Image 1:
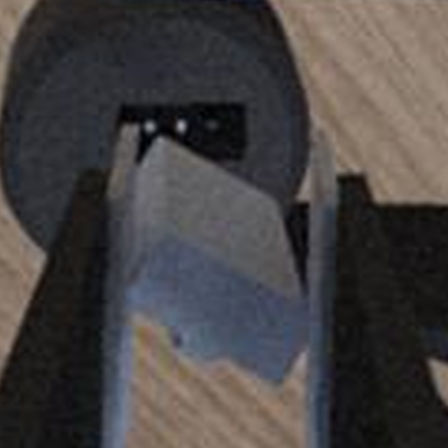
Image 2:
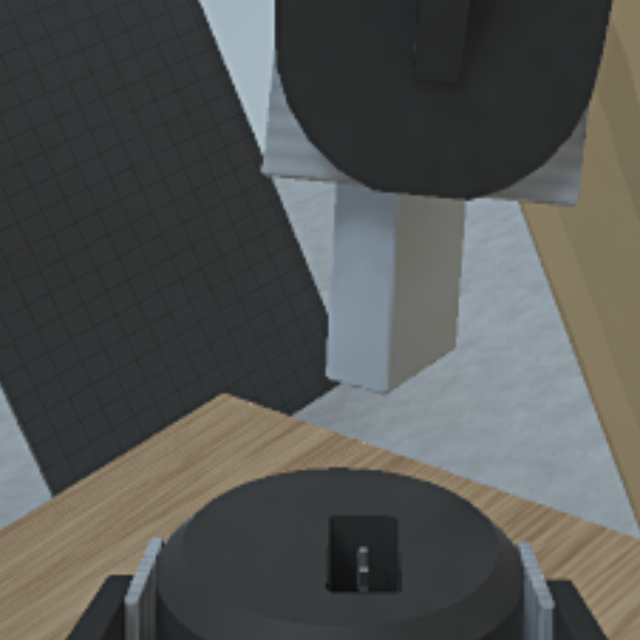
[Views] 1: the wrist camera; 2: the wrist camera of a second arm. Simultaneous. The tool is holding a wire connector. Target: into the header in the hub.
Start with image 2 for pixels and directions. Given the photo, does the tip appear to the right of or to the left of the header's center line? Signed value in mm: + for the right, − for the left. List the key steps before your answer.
Tip at (392, 364), header at (363, 552)
Gap along the axis ≈ 16.4 mm
Pushed straight in, it lands at (388, 557)
Its miss has a component of 24.8 px to the right
Scale that way ≈ 12.33 px/mm
Offset = 24.8 / 12.33 = 2.0 mm
So: 2.0
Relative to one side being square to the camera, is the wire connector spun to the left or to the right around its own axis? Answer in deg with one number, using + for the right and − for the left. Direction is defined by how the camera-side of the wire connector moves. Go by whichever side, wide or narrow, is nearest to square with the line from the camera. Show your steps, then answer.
Across its tip, its midline runs from (362, 356) to (424, 372)
Square to the camera, that would run from (358, 361) to (427, 366)
So it's rolled about 27° to the left
So: -27
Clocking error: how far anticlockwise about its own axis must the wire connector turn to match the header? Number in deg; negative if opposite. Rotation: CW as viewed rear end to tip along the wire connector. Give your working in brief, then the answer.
Across its tip, its midline runs from (362, 356) to (424, 372)
Matched to the header, that would run from (357, 362) to (427, 366)
So it's rolled about 31° clockwise
So: 31
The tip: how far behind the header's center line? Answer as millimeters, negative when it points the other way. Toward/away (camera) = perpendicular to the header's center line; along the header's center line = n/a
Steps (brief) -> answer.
Image 2: tip at (392, 364), header at (363, 552)
Image 1: tip at (202, 194), header at (182, 132)
Let g be the gap along the axis, d the offset away from image 2's camera, and s the offset to the right in image 2
s ≈ 2.0 mm
In image 2 it looks 14.0 mm out along the axis: 0.88 g + 0.48 d - 0.01 s = 14.0
In image 1 it looks 1.1 mm across the axis (right is positive): -0.99 d + 0.17 s = 1.1
Solving: g = 16.4 mm, d = -0.8 mm
So: -0.8
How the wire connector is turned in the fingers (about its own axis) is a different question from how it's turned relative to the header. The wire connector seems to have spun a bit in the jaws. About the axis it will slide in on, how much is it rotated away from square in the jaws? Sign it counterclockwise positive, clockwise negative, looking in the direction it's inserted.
-31°
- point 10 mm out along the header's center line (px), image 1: (187, 181)
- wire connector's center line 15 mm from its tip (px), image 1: (218, 283)
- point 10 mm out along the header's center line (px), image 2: (366, 436)
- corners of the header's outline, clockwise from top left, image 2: (328, 515), (397, 516), (403, 593), (326, 593)
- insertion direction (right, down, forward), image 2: [-0.02, 0.98, 0.18]
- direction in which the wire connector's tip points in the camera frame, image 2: [-0.06, 0.98, 0.19]
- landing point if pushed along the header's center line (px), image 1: (190, 112)
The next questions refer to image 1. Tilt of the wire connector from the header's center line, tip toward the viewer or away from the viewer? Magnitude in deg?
away, 2 degrees
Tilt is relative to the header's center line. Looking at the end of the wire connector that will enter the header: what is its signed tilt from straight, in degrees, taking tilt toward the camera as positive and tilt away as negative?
-2°
